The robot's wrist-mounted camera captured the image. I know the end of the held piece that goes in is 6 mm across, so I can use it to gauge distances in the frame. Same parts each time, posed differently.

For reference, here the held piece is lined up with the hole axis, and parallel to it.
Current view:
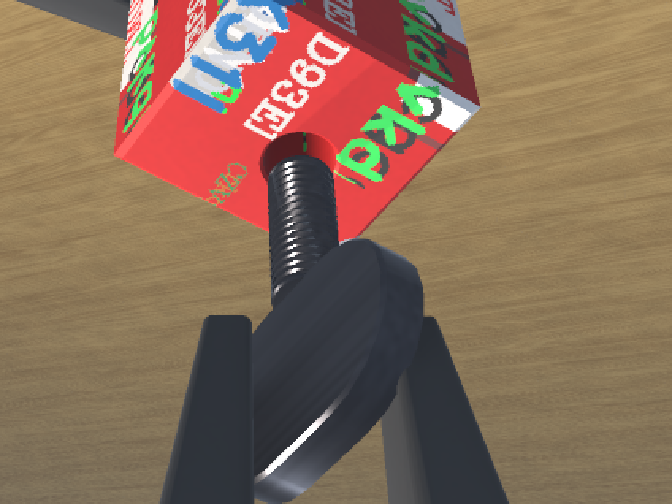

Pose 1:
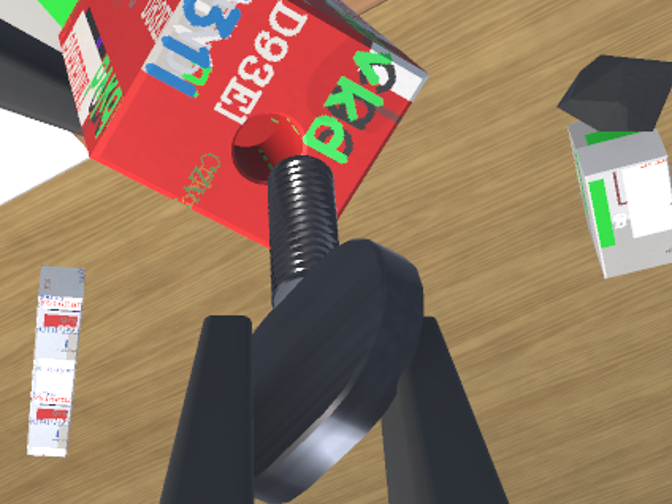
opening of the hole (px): (269, 148)

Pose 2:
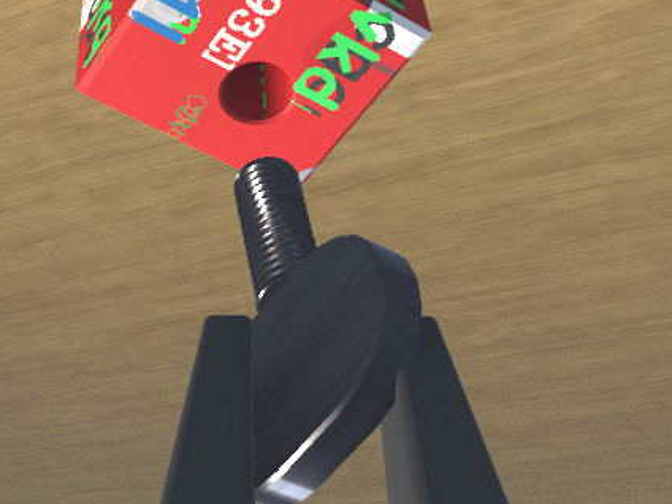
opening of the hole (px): (257, 93)

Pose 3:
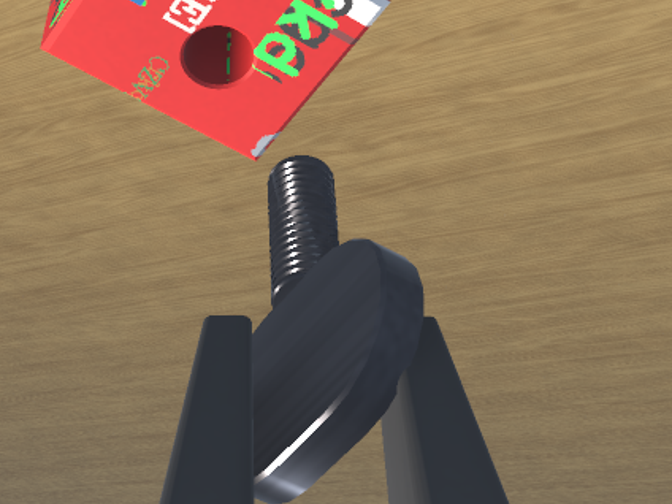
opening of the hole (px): (218, 57)

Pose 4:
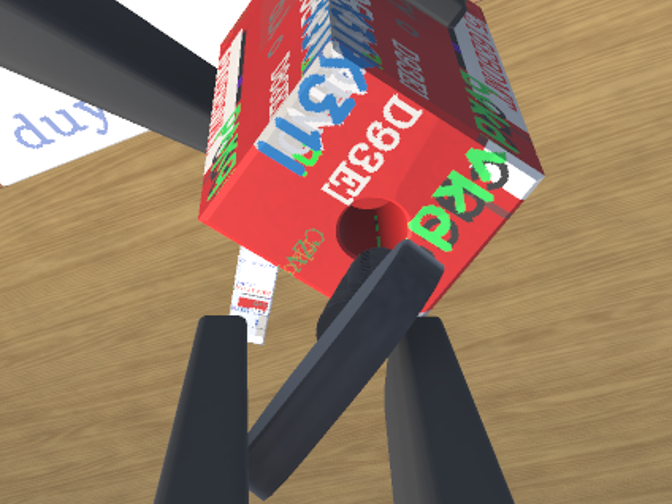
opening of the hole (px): (373, 230)

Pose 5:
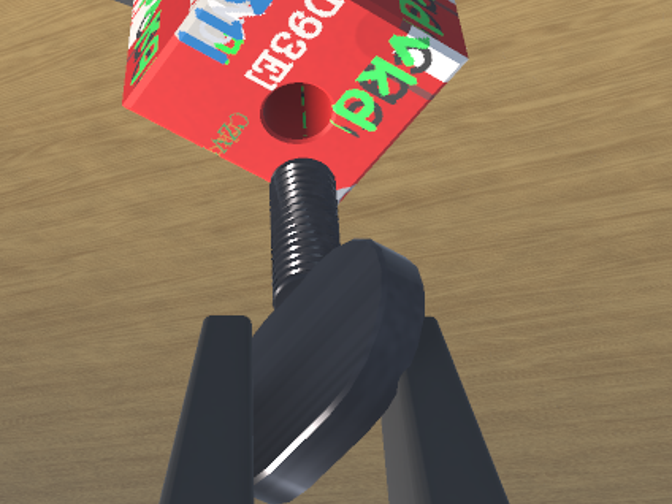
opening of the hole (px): (298, 113)

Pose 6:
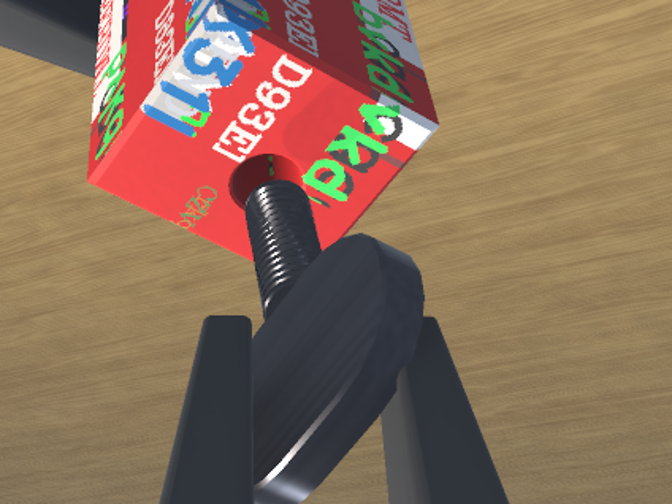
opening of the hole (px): (267, 184)

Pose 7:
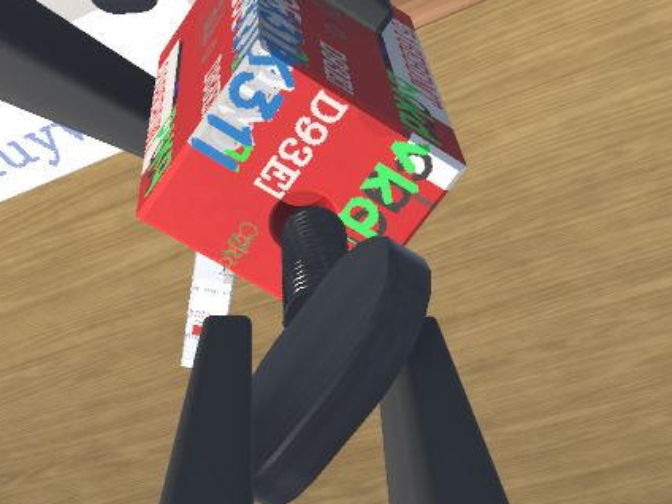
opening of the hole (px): (305, 222)
